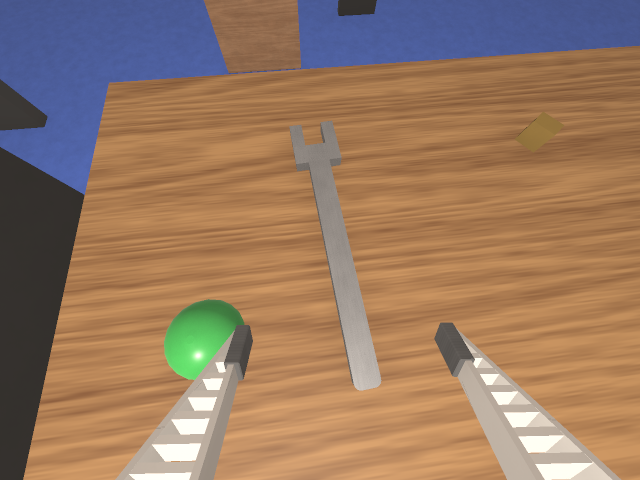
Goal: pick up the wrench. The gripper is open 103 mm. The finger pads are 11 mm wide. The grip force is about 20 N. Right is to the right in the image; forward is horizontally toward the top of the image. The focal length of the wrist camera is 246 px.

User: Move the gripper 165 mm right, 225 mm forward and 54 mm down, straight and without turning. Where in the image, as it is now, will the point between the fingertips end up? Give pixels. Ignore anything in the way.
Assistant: (485, 107)

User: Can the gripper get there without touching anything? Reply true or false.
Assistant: true
